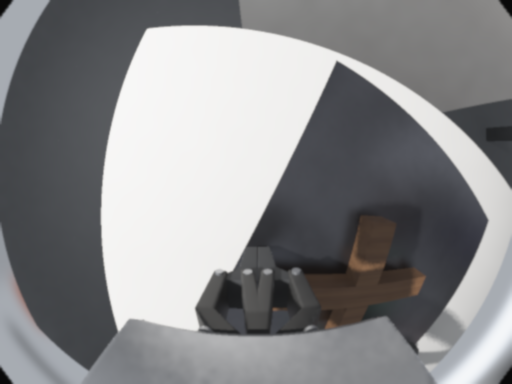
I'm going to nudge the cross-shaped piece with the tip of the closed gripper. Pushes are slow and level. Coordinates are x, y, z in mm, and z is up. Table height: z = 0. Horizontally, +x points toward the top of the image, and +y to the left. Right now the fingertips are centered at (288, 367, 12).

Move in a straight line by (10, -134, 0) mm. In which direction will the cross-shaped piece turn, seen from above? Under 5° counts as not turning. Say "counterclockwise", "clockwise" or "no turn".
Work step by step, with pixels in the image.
The push goes from (257, 259) to (407, 235).
In the image, it goes mostly right.
The center of mass is at (357, 289).
The push's line passes above the center of mass.
Pushing right, above the center of mass, turns it clockwise.
Answer: clockwise

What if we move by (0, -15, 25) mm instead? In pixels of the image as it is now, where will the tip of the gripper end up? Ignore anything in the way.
(282, 278)

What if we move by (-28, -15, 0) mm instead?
(276, 289)

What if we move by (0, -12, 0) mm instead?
(274, 259)
